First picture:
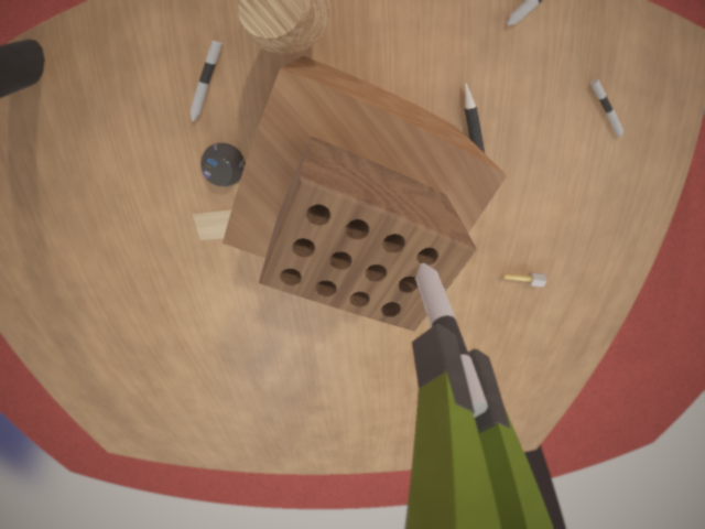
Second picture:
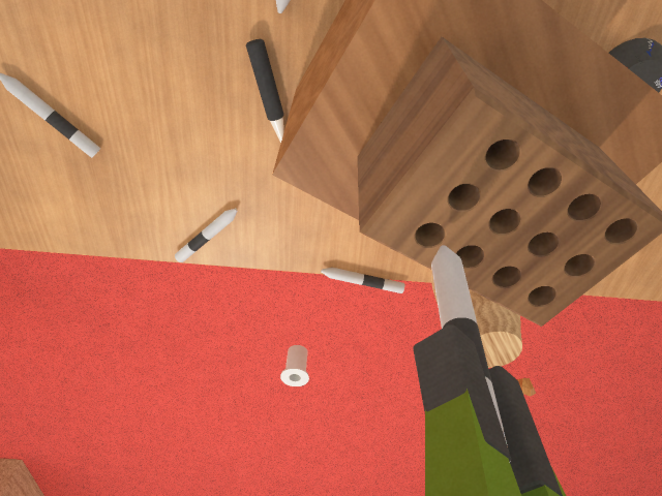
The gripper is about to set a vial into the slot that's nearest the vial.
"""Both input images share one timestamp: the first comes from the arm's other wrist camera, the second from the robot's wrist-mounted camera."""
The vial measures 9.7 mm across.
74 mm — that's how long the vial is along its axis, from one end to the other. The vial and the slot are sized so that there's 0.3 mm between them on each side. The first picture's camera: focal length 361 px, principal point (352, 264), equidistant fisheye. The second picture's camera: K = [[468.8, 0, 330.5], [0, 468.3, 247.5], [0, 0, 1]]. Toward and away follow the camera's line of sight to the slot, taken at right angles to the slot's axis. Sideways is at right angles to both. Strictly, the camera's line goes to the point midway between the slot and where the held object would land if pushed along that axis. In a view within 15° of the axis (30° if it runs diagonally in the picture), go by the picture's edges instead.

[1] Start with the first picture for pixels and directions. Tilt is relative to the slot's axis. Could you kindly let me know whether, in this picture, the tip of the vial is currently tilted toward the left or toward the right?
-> The tip is tilted toward the left.
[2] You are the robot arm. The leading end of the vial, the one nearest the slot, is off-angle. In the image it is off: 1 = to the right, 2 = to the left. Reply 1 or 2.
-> 2
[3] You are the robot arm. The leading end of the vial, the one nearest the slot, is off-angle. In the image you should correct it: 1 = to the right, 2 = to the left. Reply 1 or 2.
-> 1
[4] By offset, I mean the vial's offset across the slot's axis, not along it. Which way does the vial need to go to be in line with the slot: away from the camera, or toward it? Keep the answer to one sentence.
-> It needs to go away from the camera.
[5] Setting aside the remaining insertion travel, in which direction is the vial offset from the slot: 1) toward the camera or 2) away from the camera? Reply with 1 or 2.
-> 1
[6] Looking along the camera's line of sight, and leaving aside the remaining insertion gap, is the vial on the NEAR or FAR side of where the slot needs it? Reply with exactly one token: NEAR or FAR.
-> NEAR
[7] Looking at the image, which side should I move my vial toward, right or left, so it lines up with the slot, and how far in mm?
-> Right, 3.4 mm
